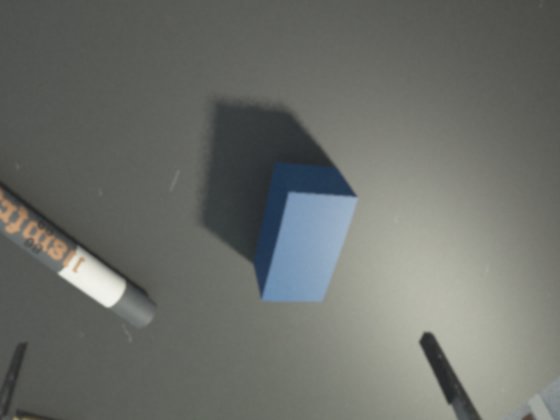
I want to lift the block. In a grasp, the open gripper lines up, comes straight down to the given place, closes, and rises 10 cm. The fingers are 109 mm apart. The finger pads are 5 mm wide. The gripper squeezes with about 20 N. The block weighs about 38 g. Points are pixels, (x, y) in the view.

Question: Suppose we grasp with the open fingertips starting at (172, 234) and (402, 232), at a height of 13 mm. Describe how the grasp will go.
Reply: It's held firmly, and lifts cleanly.
